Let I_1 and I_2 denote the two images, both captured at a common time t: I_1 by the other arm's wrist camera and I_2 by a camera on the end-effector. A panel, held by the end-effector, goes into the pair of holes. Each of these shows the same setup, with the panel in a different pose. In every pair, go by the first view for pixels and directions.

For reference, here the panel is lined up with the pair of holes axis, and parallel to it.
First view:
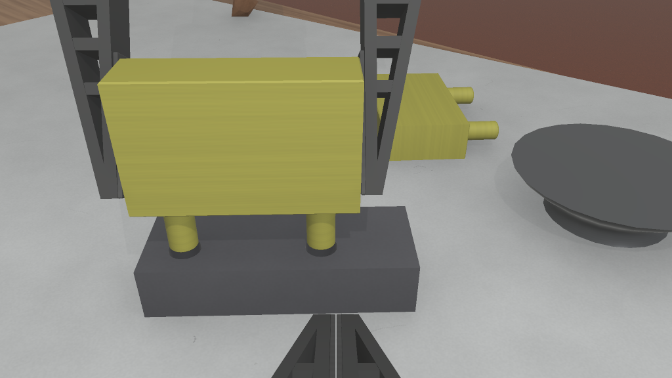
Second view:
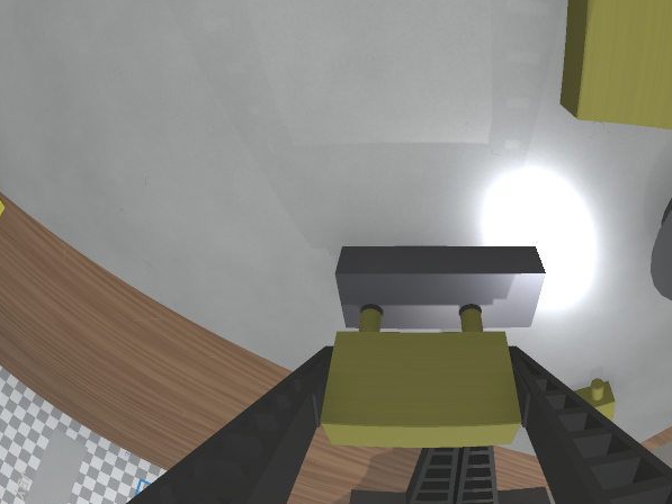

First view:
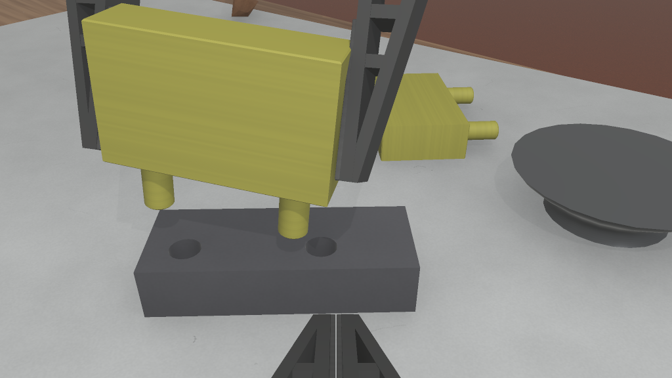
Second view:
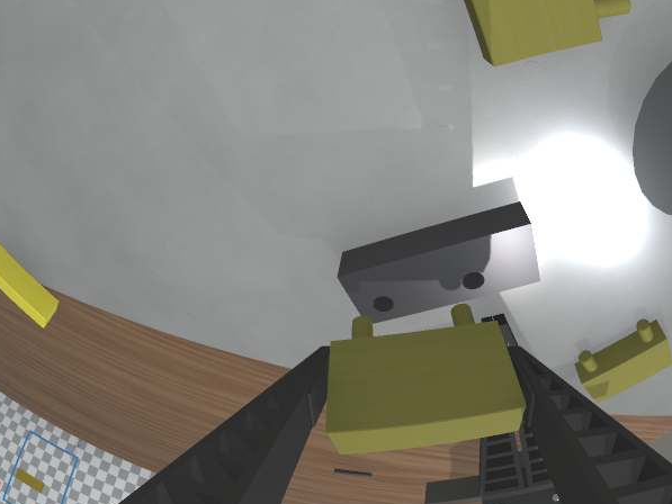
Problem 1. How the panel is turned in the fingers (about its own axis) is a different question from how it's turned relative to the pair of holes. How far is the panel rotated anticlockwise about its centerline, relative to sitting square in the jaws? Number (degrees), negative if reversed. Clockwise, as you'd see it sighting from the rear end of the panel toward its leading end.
4
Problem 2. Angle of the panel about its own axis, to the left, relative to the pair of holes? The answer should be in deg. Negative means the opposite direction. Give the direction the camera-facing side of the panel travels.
15
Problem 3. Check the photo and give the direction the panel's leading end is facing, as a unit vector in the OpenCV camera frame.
[-0.09, 0.84, 0.53]
